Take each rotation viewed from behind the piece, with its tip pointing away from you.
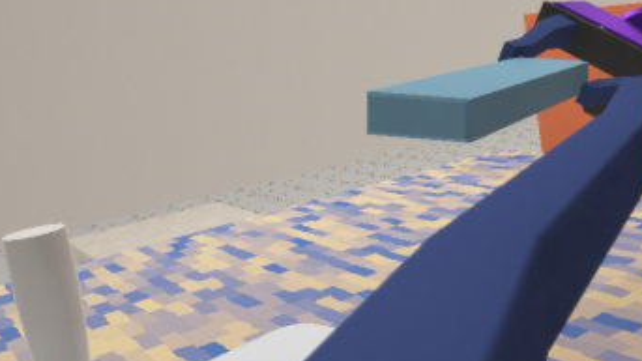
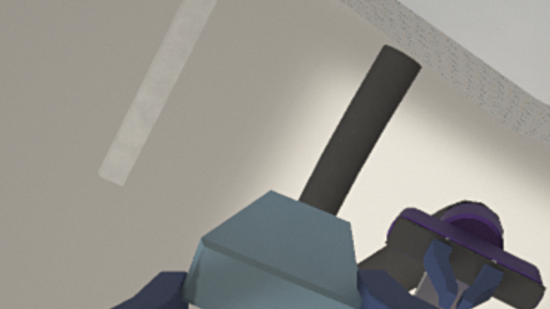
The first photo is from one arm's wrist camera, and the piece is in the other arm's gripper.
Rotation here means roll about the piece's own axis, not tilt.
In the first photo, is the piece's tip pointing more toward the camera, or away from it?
toward
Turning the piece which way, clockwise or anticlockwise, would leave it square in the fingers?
anticlockwise
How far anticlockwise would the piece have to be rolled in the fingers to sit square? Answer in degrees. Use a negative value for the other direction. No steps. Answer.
+22
